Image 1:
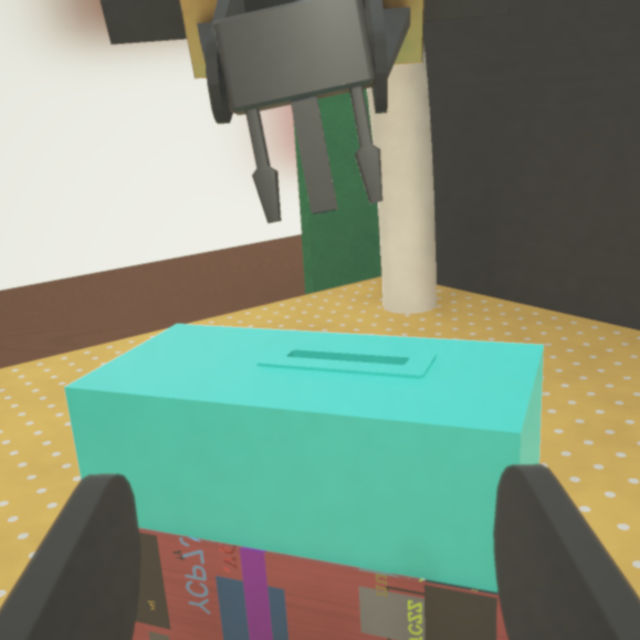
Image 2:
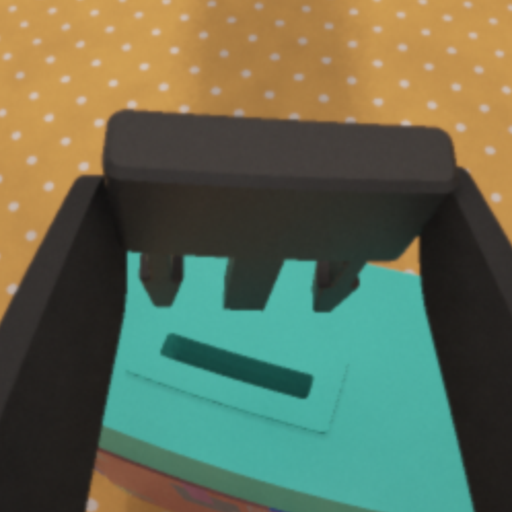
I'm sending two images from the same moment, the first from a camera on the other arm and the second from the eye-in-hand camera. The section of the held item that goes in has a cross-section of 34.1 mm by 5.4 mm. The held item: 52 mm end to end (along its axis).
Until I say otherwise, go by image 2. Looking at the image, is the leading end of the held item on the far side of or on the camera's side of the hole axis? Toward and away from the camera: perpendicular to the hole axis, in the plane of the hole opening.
camera's side
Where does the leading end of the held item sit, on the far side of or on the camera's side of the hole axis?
camera's side
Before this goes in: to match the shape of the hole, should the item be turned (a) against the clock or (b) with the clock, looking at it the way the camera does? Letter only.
b
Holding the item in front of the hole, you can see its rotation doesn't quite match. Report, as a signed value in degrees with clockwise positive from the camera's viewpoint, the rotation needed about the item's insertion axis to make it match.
+19 degrees
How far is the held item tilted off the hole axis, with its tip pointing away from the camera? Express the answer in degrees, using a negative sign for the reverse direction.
10
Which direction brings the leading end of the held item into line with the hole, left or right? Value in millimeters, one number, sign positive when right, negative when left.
-3.4
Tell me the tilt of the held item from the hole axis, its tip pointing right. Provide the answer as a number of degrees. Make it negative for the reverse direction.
-6
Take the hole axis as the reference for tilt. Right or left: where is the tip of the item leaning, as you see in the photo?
left
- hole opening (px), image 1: (346, 357)
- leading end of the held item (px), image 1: (325, 212)
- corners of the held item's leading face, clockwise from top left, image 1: (267, 224), (383, 201), (382, 201), (269, 223)
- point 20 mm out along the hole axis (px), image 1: (342, 287)
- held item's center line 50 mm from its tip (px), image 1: (288, 15)
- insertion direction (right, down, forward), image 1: [0.07, 0.95, 0.31]
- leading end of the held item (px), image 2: (243, 296)
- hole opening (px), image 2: (235, 366)
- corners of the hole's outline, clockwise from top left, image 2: (168, 331), (315, 375), (307, 400), (158, 354)
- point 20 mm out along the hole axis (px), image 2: (229, 333)
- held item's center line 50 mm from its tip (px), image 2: (284, 157)
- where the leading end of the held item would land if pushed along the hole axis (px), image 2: (252, 371)
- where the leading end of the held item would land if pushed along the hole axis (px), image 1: (333, 356)
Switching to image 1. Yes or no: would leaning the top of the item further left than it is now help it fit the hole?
no
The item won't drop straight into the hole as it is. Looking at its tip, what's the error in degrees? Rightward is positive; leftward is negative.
+7°
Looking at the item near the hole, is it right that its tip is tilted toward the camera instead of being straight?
Yes
